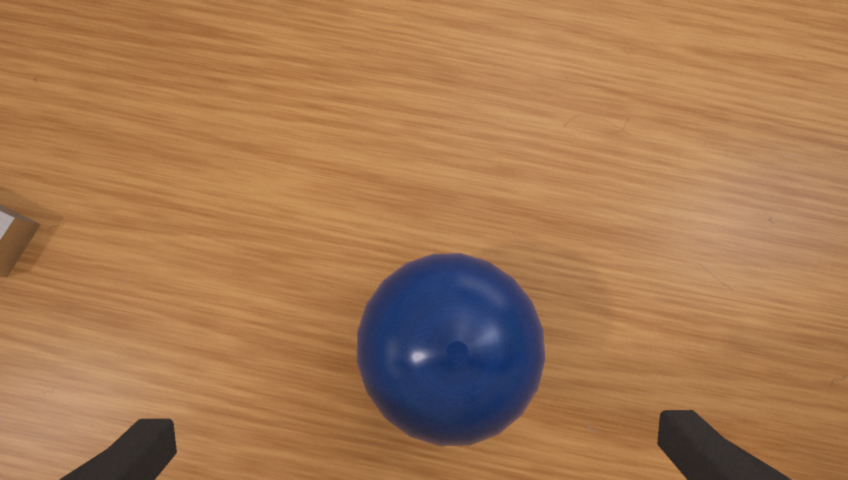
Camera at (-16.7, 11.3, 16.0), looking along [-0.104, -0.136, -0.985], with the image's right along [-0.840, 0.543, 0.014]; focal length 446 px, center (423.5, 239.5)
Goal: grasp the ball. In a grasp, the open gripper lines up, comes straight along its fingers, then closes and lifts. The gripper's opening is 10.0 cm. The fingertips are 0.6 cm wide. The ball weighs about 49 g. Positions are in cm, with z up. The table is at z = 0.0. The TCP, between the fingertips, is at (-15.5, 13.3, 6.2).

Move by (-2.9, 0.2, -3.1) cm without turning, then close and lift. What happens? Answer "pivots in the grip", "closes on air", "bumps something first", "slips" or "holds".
holds

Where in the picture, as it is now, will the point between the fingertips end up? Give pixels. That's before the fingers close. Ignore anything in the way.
(507, 350)

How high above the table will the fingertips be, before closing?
3.2 cm
